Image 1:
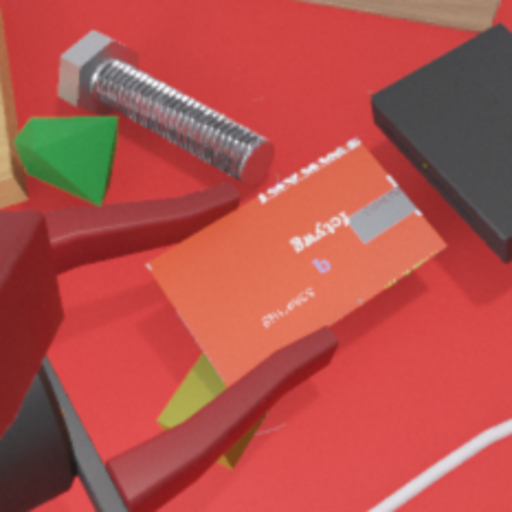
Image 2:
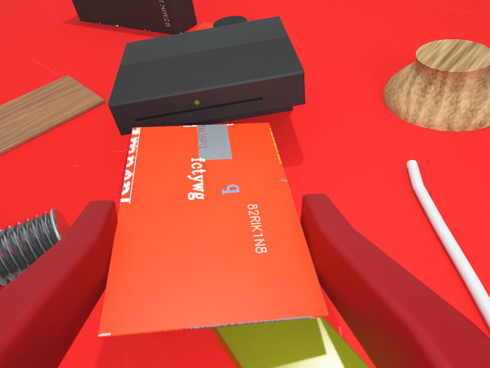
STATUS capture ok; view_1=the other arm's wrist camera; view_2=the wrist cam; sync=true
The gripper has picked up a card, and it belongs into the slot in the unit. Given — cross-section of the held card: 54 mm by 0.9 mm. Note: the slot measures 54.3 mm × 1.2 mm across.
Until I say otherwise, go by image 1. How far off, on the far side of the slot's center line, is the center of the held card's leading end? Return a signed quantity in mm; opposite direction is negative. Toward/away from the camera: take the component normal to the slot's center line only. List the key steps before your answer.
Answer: Image 1: tip at (401, 190), slot at (425, 170)
Image 2: tip at (202, 125), slot at (198, 109)
Let g be the gap along the axis, d the offset away from image 1's camera, and s the offset downward in image 1
s ≈ 1.3 mm
In image 1 it looks 11.2 mm out along the axis: 0.95 g + 0.32 d = 11.2
In image 2 it looks 6.5 mm out along the axis: 0.52 g + 0.79 d + 0.32 s = 6.5
Solving: g = 11.8 mm, d = -0.1 mm
Final answer: -0.1

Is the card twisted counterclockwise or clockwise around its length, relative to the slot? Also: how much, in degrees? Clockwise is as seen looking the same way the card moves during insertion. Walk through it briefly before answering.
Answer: Across its tip, its midline runs from (359, 140) to (445, 243)
Matched to the slot, that would run from (360, 147) to (445, 236)
So it's rolled about 10° clockwise
Final answer: 10° clockwise

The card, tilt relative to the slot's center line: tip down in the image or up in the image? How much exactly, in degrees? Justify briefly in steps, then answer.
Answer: Tip at (401, 190)
50 mm back along its center line: (281, 266)
If it were straight, that would be at (280, 264)
The difference has a component of 2.3 px down in the image
At about 2.96 px/mm, that's 2.3 / 2.96 = 0.8 mm
Its rear end leans asin(0.8 / 50) = 1° that way, so its tip points up in the image
Final answer: 1° up

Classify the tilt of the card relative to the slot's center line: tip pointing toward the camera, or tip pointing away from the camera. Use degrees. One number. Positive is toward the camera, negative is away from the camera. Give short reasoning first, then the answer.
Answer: If it were straight, the card would be seen about 73° from end-on
It's seen about 72° from end-on
Its rear end leans 73 - 72 = 1° toward the camera, so its tip points away from the camera
Final answer: -1
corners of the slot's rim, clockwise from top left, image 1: (385, 126), (470, 216), (470, 218), (385, 128)
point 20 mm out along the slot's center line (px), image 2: (199, 136)
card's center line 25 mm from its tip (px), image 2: (205, 164)
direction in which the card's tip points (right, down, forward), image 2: [-0.12, -0.65, 0.75]
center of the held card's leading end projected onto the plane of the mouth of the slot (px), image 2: (201, 110)
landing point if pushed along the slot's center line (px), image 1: (427, 173)
